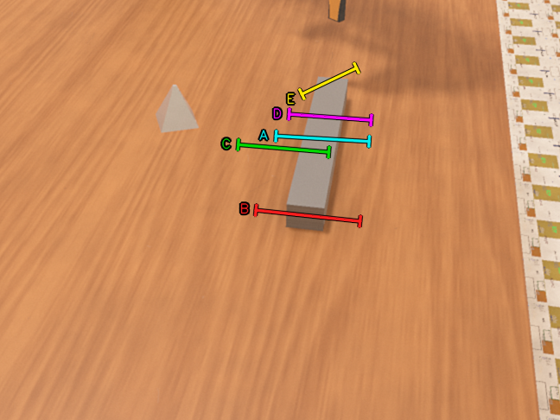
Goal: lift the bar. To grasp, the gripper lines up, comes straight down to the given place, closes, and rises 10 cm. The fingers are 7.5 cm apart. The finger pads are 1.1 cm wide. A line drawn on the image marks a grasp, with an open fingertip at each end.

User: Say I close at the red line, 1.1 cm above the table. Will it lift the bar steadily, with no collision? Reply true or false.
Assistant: true
